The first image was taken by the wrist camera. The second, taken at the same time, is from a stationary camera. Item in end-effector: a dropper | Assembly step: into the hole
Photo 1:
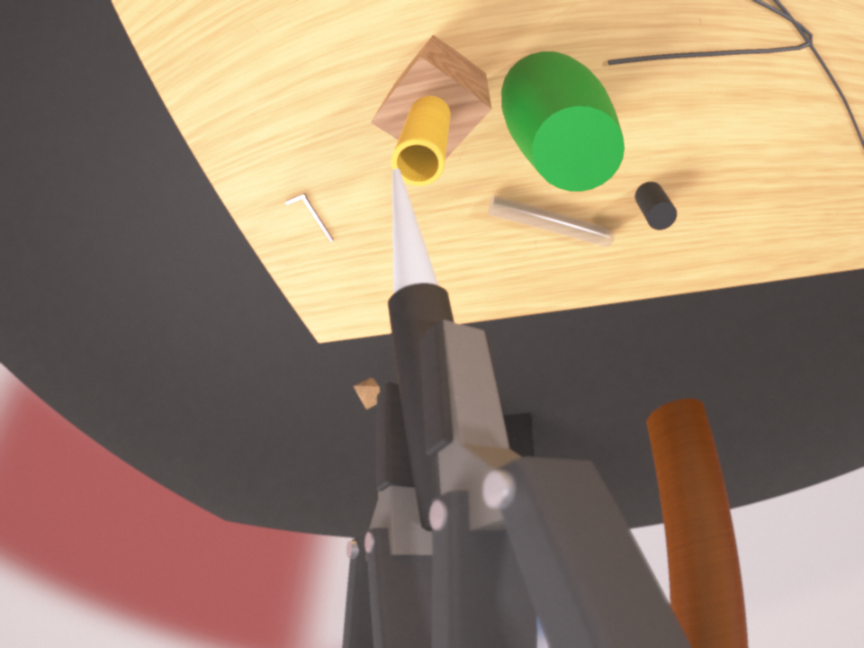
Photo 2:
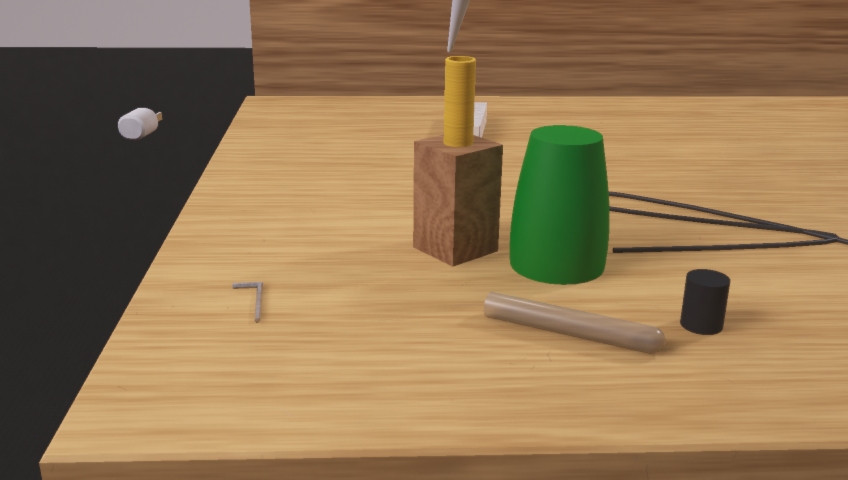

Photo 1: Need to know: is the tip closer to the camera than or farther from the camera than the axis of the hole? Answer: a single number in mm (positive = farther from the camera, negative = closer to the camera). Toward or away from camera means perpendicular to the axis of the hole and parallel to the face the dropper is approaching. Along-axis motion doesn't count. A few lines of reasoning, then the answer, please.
Photo 1: tip at (396, 171), hole at (417, 163)
Photo 2: tip at (449, 51), hole at (460, 58)
Let g be the gap along the axis, d the offset away from photo 1's camera, and s the offset to the right in photo 1
s ≈ -5.6 mm
In photo 1 it looks 3.8 mm out along the axis: 0.45 g + 0.89 d + 0.04 s = 3.8
In photo 2 it looks 3.9 mm out along the axis: 0.98 g - 0.18 d - 0.09 s = 3.9
Solving: g = 3.9 mm, d = 2.5 mm
Final answer: 2.5

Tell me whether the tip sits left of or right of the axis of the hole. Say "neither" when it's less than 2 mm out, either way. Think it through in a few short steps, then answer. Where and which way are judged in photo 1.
Tip at (396, 171), hole at (417, 163)
Gap along the axis ≈ 3.9 mm
Pushed straight in, it lands at (398, 165)
Its miss has a component of 18.1 px left
Scale that way ≈ 3.24 px/mm
Offset = 18.1 / 3.24 = 5.6 mm
Final answer: Left

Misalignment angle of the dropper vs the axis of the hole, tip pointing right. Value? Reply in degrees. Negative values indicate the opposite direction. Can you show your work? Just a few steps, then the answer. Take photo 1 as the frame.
Tip at (396, 171)
50 mm back along its center line: (421, 319)
If it were straight, that would be at (361, 282)
The difference has a component of 69.1 px right
At about 4.5 px/mm, that's 69.1 / 4.5 = 15.4 mm
Its back end leans asin(15.4 / 50) = 18° that way, so its tip points left
Final answer: -18

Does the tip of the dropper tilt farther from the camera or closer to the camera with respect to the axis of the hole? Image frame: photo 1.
Closer
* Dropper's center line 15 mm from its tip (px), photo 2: (454, 26)
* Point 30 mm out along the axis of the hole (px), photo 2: (462, 1)
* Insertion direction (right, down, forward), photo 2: [-0.01, 0.92, 0.39]
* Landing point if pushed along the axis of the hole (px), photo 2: (449, 58)
